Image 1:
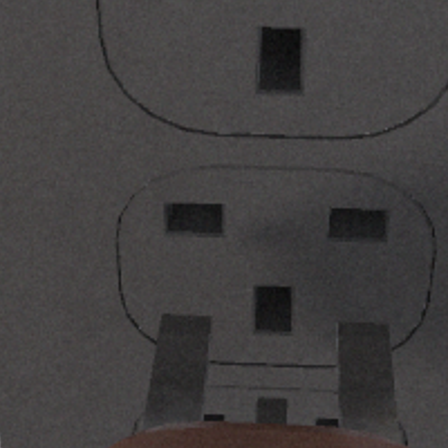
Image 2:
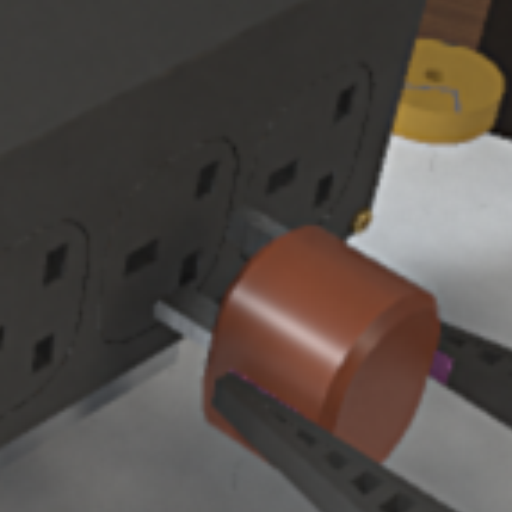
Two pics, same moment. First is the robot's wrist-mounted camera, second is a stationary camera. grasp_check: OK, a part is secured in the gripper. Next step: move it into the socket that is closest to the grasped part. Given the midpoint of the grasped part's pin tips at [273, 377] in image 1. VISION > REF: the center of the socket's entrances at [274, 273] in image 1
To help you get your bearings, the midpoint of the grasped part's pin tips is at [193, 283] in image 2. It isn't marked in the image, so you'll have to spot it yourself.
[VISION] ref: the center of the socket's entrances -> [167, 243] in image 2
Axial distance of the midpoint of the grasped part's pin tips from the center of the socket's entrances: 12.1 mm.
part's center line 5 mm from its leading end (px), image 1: [271, 412]
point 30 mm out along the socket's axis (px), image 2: [281, 315]
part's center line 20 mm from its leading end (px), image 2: [271, 332]
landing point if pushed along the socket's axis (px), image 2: [148, 254]
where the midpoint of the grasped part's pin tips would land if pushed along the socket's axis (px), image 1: [274, 301]

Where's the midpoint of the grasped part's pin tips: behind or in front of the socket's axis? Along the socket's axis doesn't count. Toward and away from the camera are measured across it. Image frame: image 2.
in front

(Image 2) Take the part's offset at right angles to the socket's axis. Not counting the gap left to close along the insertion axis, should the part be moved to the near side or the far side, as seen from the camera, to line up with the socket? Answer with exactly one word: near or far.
far
